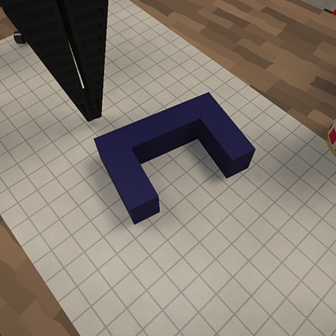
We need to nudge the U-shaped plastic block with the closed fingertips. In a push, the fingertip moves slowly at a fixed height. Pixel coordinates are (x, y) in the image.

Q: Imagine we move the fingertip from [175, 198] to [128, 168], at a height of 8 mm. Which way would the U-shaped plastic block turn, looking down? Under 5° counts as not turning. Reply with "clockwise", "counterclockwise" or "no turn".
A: clockwise
